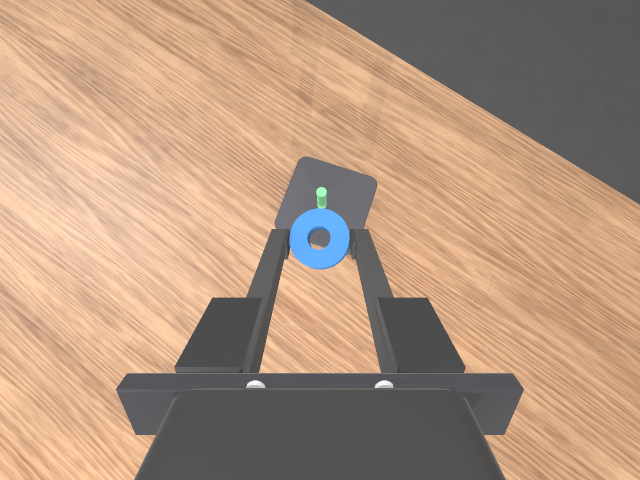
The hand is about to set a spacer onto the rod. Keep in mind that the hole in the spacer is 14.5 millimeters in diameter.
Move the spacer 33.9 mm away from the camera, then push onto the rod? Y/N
No. Swing the spacer's rear end 6.9 degrees right, pivoting on its leading end. Then make that move, and push it straight on.

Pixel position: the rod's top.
(321,191)

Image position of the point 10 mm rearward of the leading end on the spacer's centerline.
(318,237)

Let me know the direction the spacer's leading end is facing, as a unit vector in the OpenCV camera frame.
[0.14, 0.17, 0.98]

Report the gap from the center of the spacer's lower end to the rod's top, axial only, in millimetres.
2.4 mm

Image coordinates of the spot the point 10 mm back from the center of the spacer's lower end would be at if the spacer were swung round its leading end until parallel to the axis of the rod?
(320,237)

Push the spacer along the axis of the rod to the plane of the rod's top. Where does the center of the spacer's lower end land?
(321,241)
